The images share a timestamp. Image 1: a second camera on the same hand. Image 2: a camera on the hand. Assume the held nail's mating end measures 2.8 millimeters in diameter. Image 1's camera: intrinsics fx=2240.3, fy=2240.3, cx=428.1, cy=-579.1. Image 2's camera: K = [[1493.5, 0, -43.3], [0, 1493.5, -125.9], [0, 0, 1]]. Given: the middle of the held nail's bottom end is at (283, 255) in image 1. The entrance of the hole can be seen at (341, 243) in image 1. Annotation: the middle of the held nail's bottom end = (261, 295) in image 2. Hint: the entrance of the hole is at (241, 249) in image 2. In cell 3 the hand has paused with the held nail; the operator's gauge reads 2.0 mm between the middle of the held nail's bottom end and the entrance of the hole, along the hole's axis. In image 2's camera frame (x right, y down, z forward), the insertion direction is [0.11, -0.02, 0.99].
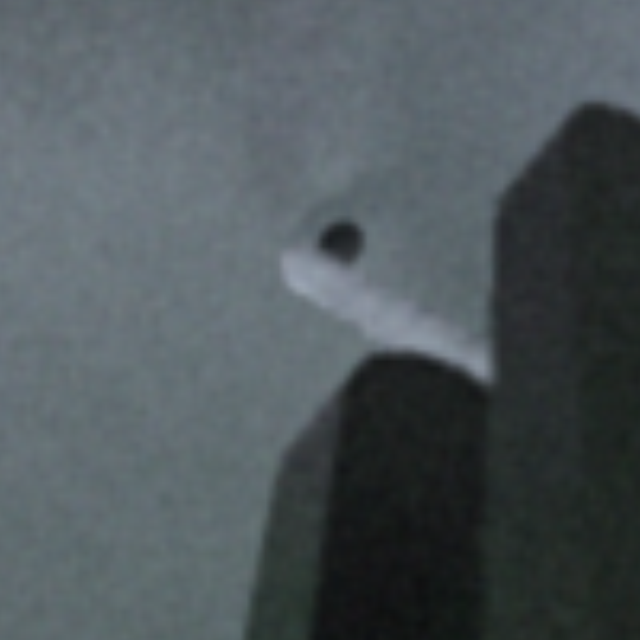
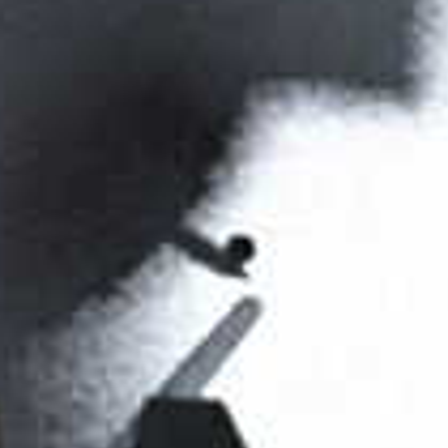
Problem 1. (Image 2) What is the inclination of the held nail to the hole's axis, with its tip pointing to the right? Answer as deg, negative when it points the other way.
20
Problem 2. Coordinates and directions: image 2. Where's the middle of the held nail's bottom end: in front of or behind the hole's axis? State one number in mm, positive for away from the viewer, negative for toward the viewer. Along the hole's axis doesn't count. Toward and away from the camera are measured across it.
4.2
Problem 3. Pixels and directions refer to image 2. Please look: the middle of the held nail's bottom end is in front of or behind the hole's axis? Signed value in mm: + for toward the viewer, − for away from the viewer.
-4.2
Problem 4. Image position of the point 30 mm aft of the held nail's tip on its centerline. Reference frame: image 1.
(470, 362)
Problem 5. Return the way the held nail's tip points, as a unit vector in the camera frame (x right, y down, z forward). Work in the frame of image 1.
[-0.38, 0.16, 0.91]
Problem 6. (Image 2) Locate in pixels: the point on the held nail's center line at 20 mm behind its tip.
(197, 370)
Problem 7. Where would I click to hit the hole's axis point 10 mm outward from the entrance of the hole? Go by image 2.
(250, 279)
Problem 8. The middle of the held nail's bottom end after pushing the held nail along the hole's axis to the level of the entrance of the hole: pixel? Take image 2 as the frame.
(259, 289)
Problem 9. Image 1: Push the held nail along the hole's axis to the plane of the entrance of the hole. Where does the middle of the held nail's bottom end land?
(278, 239)
